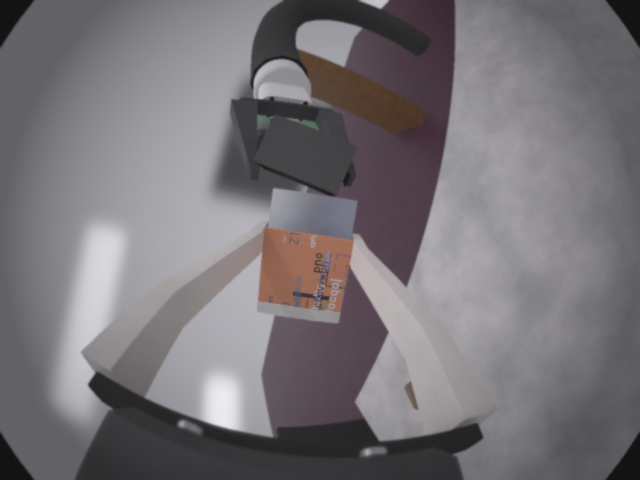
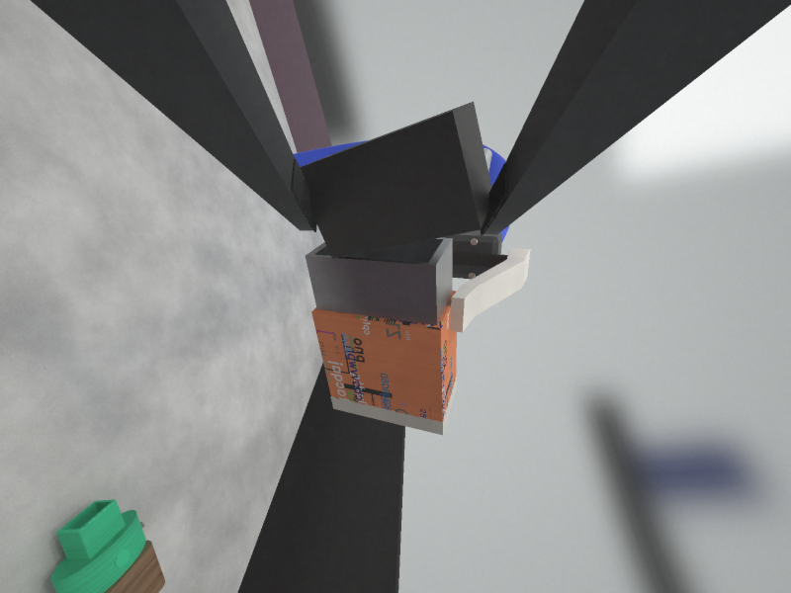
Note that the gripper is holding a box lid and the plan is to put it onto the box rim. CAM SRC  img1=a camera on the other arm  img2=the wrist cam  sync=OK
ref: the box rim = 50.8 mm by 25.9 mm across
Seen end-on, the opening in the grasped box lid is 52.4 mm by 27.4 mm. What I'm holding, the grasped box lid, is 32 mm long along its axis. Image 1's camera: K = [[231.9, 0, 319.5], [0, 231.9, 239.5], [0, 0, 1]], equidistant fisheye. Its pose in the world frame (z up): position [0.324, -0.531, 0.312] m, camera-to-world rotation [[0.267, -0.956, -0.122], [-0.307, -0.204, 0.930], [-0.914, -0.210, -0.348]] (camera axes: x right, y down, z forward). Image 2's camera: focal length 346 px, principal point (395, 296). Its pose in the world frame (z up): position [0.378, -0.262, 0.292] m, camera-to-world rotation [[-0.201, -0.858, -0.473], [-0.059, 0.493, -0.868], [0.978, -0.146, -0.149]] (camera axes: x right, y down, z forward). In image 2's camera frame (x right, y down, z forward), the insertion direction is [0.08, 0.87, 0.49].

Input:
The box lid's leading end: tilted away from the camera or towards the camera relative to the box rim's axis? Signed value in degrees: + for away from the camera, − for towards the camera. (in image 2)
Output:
-3
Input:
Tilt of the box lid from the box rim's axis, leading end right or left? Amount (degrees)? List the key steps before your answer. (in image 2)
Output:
Leading end at (412, 229)
30 mm back along its center line: (384, 143)
If it were straight, that would be at (407, 138)
The difference has a component of 23.0 px left
At about 3.12 px/mm, that's 23.0 / 3.12 = 7.4 mm
Its rear end leans asin(7.4 / 30) = 14° that way, so its leading end points right
Final answer: Right, 14 deg
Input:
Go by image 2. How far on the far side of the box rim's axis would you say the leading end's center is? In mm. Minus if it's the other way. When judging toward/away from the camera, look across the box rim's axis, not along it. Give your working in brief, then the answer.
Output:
Image 2: leading end at (412, 229), box rim at (379, 246)
Image 1: leading end at (296, 180), box rim at (315, 194)
Let g be the gap along the axis, d the offset away from image 2's camera, and s the offset to the right in image 2
s ≈ 12.7 mm
In image 2 it looks 4.9 mm out along the axis: 0.93 g + 0.35 d - 0.02 s = 4.9
In image 1 it looks -13.8 mm across the axis (right is positive): 0.37 d - 0.93 s = -13.8
Solving: g = 7.6 mm, d = -5.4 mm
Final answer: -5.4
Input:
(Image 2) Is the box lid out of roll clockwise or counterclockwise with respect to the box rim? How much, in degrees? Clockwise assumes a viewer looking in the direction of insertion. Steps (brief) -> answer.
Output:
Across its leading end, its midline runs from (350, 242) to (488, 213)
Matched to the box rim, that would run from (350, 243) to (488, 212)
So it's rolled about 1° clockwise
Final answer: Clockwise, 1 deg
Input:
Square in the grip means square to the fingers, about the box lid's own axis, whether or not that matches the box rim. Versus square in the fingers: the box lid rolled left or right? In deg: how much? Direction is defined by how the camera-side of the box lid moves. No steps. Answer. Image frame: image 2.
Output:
Left, 21 deg
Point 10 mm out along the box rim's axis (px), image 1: (317, 179)
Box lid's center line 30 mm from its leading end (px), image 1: (314, 139)
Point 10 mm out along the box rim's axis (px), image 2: (376, 221)
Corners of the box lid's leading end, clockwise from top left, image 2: (332, 258), (366, 229), (494, 199), (480, 230)
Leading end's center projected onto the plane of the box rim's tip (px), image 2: (413, 249)
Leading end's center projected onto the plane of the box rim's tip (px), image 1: (294, 191)
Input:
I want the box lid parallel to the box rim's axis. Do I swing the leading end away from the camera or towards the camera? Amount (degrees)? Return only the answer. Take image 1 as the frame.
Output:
Away, 2 deg
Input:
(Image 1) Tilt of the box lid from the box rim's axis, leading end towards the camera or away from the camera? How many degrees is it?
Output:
Towards, 2 deg
